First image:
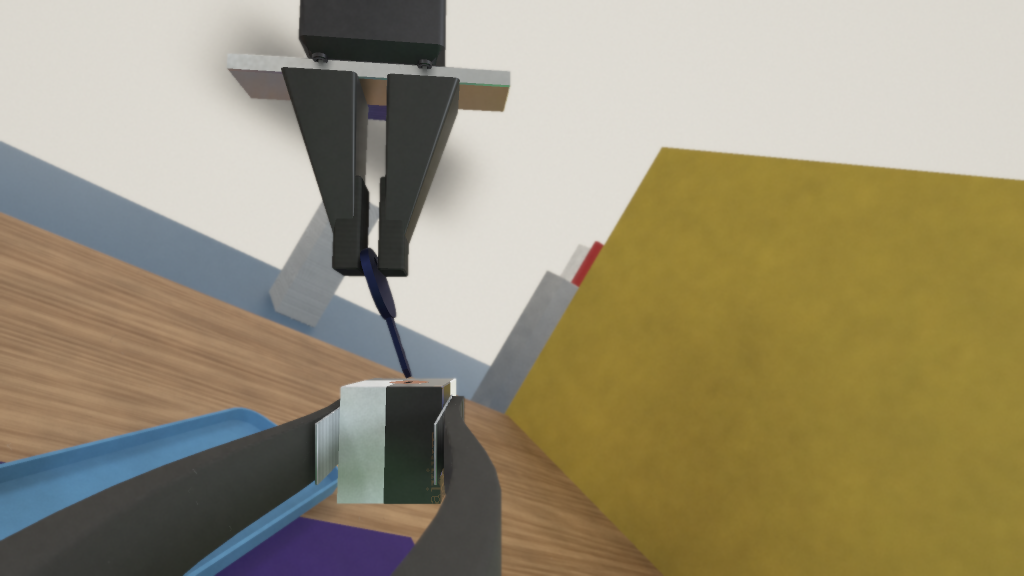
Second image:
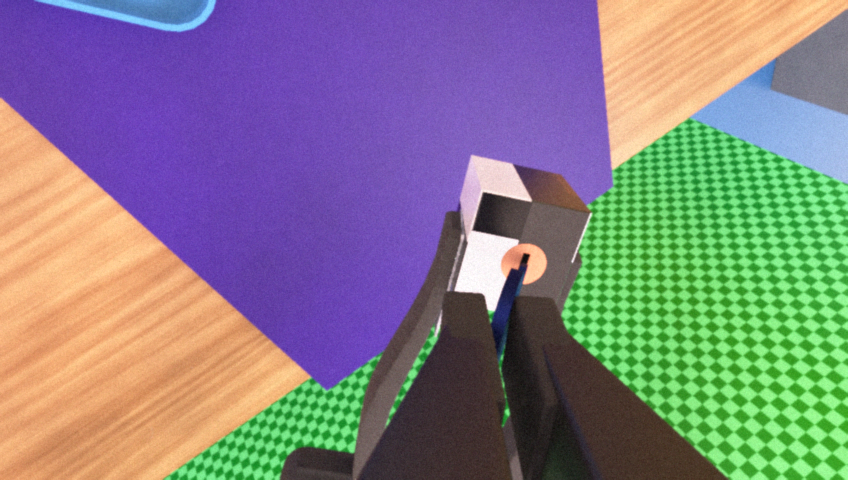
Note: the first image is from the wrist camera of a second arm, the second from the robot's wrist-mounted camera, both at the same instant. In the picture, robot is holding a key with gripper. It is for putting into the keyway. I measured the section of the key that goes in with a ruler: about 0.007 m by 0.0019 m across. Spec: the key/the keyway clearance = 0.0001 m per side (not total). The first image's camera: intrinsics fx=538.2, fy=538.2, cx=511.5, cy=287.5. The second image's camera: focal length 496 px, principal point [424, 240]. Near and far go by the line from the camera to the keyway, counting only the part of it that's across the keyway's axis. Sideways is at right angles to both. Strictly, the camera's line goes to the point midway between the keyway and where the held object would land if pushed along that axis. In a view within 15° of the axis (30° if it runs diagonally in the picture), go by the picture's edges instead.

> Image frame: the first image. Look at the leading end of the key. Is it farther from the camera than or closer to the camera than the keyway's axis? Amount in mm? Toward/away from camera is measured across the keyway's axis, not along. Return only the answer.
0 mm

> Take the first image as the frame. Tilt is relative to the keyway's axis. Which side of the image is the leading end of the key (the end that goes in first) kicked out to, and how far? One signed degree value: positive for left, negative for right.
-19°

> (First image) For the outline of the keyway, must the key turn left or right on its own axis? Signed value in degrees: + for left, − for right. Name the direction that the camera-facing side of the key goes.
3

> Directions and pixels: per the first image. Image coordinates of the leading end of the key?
[409, 377]

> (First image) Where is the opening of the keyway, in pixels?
[409, 382]

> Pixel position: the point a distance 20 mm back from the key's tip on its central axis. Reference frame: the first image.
[390, 321]

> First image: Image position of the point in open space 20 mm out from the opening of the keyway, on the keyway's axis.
[410, 322]

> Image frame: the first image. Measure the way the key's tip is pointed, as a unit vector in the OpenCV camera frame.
[0.33, 0.94, -0.09]

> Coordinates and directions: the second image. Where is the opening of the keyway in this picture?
[523, 264]

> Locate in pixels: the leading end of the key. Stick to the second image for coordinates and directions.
[524, 267]

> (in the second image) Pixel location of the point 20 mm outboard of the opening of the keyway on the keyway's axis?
[537, 301]

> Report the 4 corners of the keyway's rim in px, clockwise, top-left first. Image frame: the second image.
[523, 252], [530, 253], [523, 275], [516, 274]

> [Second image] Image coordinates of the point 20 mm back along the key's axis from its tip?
[511, 299]

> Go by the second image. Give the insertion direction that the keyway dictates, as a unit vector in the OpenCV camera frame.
[0.01, -0.42, 0.91]

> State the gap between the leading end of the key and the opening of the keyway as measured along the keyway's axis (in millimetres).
2

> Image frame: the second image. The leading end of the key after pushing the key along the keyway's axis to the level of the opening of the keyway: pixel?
[523, 264]

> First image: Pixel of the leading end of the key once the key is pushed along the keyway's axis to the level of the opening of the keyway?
[409, 382]

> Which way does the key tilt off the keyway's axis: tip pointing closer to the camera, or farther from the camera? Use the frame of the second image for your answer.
Farther
